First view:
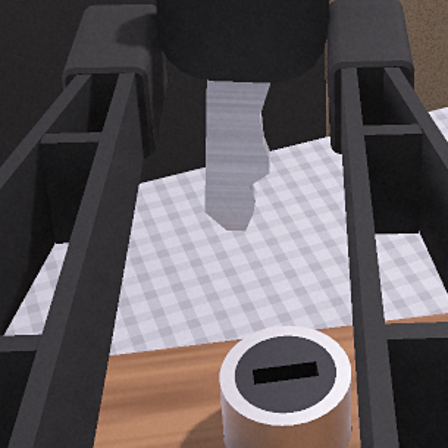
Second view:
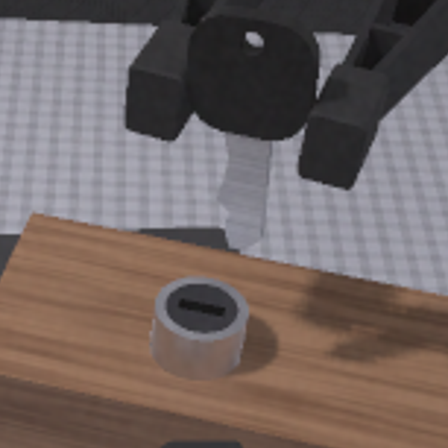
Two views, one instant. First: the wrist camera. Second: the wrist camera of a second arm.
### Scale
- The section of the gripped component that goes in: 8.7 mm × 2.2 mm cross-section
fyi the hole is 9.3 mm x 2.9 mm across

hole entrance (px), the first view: [285, 373]
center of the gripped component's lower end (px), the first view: [236, 225]
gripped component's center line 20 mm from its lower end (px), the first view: [240, 103]
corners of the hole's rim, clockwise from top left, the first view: [252, 369], [316, 361], [319, 376], [254, 384]
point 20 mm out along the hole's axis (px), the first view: [281, 265]
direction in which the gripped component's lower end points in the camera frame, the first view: [-0.07, 0.89, 0.46]
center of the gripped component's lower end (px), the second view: [237, 245]
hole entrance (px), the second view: [201, 307]
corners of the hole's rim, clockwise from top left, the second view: [180, 298], [225, 308], [223, 317], [177, 307]
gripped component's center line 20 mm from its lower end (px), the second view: [245, 152]
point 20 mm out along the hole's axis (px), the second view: [213, 229]
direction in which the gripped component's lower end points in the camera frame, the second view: [0.04, 0.67, 0.74]
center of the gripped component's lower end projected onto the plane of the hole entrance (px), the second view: [222, 334]
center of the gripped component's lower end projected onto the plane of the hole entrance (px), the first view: [243, 345]

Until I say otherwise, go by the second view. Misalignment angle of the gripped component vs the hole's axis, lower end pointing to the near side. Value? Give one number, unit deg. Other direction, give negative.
0.4

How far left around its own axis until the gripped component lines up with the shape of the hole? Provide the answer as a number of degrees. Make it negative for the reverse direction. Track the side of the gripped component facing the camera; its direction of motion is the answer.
-7.5

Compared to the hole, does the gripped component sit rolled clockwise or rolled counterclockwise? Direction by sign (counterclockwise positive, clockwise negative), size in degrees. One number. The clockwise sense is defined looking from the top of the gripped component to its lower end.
-7.5

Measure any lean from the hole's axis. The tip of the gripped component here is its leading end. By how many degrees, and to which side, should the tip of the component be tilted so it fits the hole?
4.1° to the left

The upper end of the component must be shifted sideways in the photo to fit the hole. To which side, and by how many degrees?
Right, 4.1°

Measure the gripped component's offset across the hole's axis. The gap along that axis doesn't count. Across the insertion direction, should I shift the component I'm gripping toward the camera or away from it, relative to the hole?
I should shift it away from the camera.

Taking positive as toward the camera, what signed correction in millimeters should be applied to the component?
-6.8 mm
